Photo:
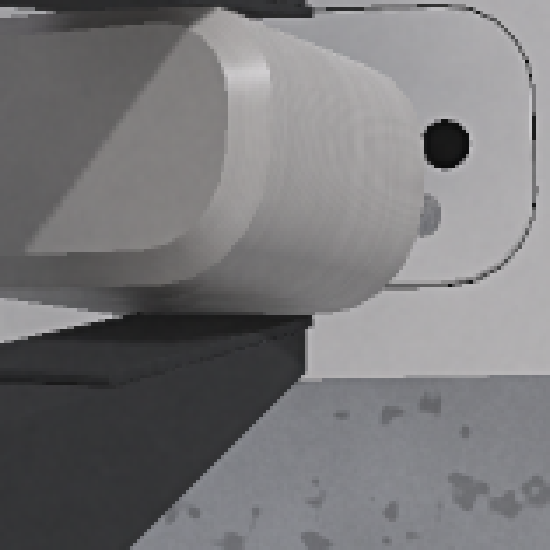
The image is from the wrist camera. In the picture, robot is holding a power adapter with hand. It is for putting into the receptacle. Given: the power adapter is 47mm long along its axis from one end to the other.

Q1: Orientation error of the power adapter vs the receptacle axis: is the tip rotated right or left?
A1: right

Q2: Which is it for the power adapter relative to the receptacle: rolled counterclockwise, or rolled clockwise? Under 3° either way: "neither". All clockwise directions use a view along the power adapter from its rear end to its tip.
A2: neither

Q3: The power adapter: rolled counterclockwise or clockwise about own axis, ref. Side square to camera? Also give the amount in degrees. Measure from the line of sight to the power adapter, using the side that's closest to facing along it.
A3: 14.5° counterclockwise

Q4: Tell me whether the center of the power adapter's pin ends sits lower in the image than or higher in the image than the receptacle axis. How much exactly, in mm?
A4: 8 mm lower

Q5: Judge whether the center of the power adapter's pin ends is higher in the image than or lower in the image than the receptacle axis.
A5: lower

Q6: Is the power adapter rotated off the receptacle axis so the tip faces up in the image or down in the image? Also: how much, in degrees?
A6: 6.2° down

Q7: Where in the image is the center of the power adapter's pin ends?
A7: (344, 220)

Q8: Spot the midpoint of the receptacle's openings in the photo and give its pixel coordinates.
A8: (360, 147)

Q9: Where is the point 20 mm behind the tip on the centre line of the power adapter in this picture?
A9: (233, 191)

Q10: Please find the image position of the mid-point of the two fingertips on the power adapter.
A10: (227, 165)

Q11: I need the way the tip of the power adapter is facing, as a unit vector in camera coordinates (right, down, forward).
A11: [0.43, 0.19, 0.88]

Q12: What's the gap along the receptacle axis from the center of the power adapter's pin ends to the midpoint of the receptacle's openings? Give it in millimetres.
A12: Hard to tell from nearly end-on: roughly 2 to 24 mm. A look from the side would settle it.

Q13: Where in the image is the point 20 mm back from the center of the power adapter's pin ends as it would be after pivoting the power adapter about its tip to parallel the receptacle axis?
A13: (302, 213)

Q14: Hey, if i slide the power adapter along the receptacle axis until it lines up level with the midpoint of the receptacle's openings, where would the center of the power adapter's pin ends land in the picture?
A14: (368, 223)
